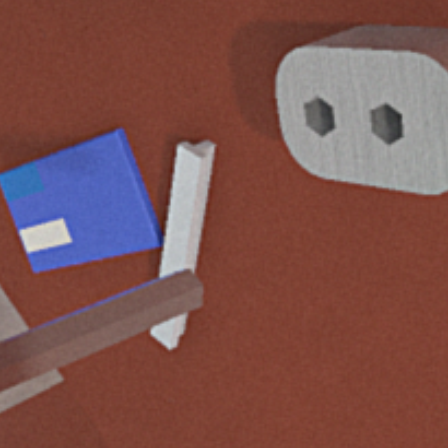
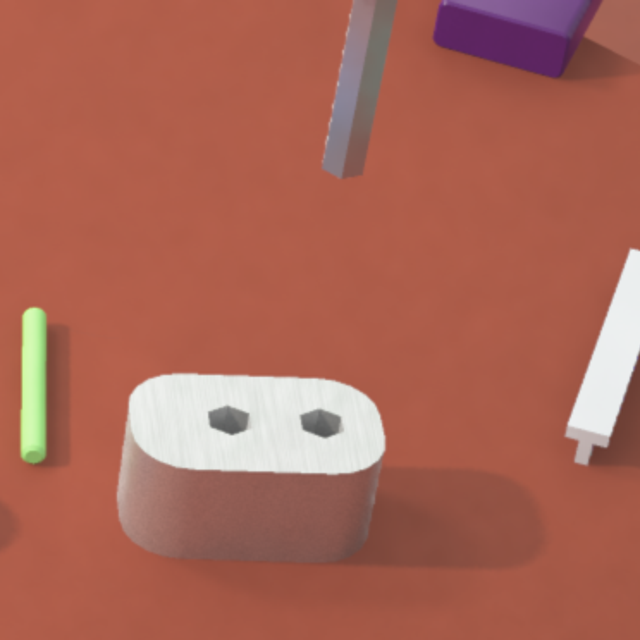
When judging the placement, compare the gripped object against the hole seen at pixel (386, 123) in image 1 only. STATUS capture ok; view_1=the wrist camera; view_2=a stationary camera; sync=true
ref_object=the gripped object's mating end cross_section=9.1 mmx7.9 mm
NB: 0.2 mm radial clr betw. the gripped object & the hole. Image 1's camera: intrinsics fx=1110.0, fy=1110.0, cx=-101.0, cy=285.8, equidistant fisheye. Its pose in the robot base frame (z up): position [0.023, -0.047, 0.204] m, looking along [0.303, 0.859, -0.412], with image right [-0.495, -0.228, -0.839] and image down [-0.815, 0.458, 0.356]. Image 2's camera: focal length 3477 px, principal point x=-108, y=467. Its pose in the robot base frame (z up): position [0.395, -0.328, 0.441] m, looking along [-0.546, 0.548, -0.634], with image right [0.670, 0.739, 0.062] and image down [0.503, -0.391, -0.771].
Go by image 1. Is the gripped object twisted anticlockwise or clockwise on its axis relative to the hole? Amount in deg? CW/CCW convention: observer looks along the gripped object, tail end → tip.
Clockwise, 11°
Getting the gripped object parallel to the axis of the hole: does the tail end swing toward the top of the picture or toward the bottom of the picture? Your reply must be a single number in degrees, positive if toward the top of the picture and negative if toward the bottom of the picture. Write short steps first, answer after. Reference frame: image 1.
Tip at x=190, y=287
30 mm back along its center line: x=74, y=336
If it were straight, that would be at x=76, y=345
The difference has a component of 9.5 px toward the top of the picture
At about 5.42 px/mm, that's 9.5 / 5.42 = 1.8 mm
Its tail end leans asin(1.8 / 30) = 3° that way, so its tip points toward the bottom of the picture
So: -3
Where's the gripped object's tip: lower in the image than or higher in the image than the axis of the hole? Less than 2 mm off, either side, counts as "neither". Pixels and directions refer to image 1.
Lower
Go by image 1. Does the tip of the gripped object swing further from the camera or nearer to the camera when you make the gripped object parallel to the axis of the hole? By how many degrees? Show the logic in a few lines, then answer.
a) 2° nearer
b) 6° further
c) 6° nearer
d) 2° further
If it were straight, the gripped object would be seen about 52° from end-on
It's seen about 50° from end-on
Its tail end leans 52 - 50 = 2° nearer to the camera, so its tip points further from the camera
So: a
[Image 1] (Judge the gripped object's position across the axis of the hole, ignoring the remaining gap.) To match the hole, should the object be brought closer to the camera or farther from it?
Closer
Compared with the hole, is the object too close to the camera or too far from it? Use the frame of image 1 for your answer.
Too far
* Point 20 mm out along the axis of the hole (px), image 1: x=328, y=150
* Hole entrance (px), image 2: x=229, y=420
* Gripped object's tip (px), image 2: x=342, y=166
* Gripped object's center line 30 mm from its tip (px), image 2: x=367, y=40
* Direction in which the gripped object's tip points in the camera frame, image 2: [-0.07, 0.73, 0.68]
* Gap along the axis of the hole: 44.8 mm
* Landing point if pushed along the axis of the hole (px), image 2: x=310, y=351
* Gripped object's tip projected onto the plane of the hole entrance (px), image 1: x=329, y=215
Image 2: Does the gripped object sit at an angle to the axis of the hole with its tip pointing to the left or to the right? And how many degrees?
Left, 1°
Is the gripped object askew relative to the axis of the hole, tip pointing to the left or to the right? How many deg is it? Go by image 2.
Left, 1°
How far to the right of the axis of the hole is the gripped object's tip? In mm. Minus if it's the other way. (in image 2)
13.4
